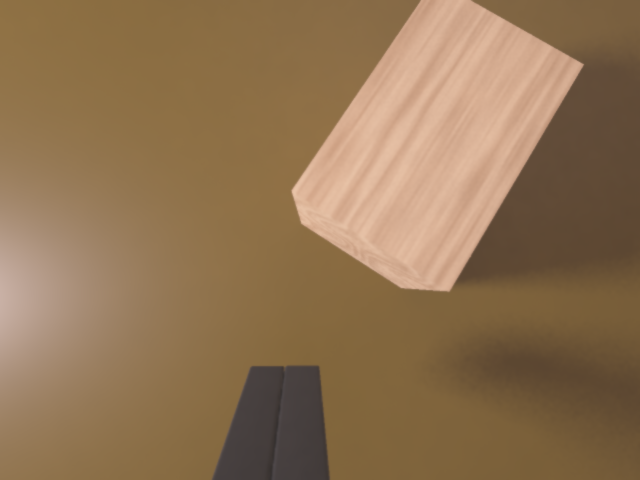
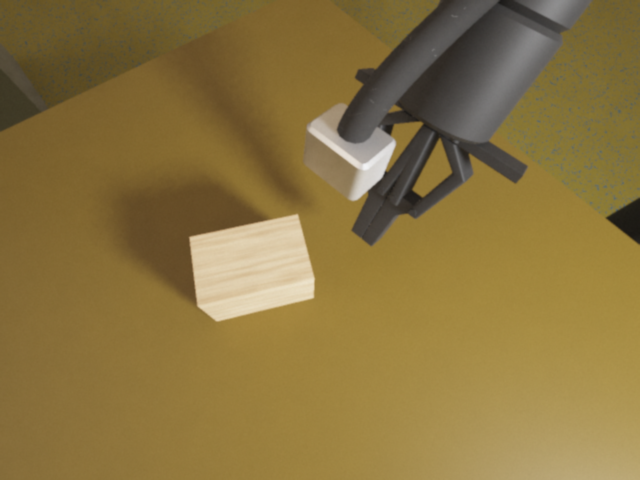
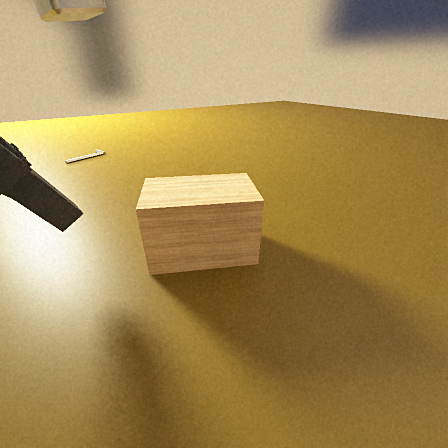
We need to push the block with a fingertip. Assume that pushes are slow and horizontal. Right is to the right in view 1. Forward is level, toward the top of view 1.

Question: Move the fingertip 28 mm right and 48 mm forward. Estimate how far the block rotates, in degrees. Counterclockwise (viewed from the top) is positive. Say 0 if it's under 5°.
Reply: 0
